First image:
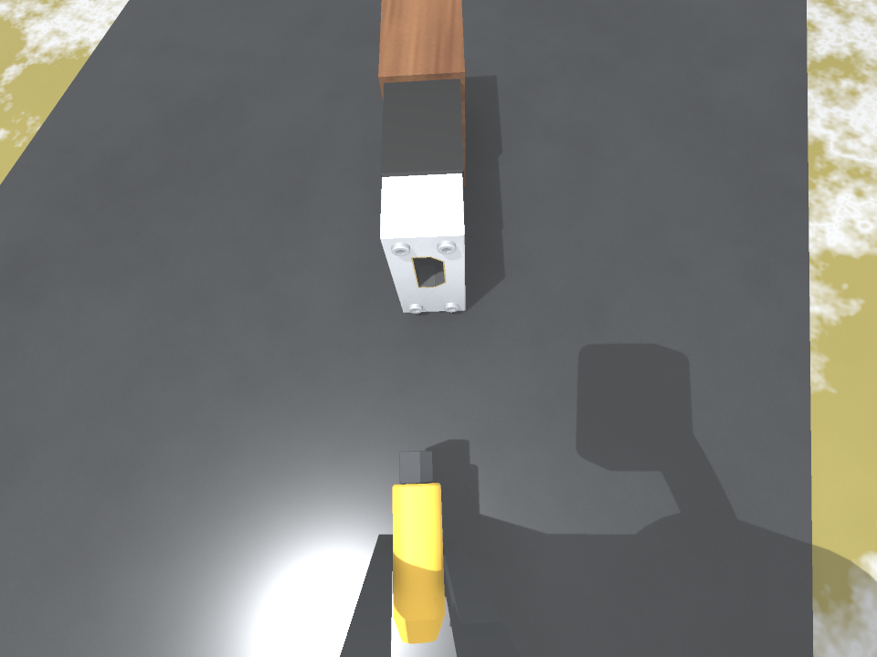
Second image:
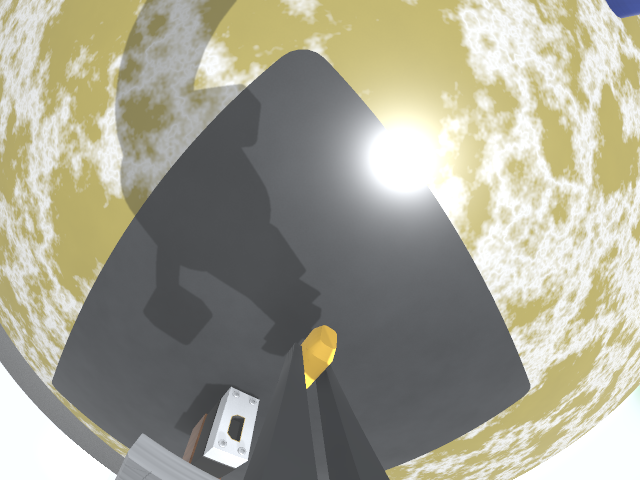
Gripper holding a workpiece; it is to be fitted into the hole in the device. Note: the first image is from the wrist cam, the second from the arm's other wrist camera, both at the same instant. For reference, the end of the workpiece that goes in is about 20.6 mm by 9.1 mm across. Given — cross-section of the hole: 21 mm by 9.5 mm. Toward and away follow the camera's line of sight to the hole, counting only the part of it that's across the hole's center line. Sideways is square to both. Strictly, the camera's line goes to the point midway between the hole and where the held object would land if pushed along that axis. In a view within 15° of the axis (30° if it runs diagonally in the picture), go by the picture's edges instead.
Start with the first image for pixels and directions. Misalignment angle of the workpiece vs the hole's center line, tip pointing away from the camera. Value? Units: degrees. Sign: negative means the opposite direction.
-4
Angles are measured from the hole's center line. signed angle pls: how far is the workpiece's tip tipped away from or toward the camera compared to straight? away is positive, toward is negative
-4°
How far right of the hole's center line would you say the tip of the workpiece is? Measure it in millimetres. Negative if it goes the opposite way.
-4.8
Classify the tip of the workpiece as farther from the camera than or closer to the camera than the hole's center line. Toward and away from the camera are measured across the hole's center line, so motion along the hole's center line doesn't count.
Farther
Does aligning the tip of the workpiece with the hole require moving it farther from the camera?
No
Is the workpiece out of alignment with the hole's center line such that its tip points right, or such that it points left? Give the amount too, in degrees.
Left, 1°
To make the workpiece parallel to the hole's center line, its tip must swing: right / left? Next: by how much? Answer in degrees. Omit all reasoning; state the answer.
Right, 1°
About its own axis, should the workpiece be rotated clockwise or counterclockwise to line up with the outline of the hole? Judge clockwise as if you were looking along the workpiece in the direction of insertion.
Counterclockwise
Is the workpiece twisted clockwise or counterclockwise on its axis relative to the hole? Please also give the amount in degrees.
Clockwise, 8°
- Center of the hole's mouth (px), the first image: [429, 272]
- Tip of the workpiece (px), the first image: [415, 452]
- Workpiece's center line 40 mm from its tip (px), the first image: [417, 603]
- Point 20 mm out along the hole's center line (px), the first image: [430, 328]
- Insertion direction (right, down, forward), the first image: [-0.01, -0.93, 0.37]
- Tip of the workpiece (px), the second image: [283, 389]
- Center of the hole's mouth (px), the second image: [236, 427]
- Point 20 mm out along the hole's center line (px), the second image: [247, 416]
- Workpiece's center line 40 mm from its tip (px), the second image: [321, 345]
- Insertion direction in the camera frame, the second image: [-0.56, 0.78, 0.29]
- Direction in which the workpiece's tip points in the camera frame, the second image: [-0.54, 0.81, 0.22]
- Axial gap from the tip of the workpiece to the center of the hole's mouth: 58.7 mm
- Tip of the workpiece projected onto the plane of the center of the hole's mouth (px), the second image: [243, 426]
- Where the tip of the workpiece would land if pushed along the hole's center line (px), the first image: [415, 277]
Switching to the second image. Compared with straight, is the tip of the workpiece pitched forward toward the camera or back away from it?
The tip is pitched forward toward the camera.
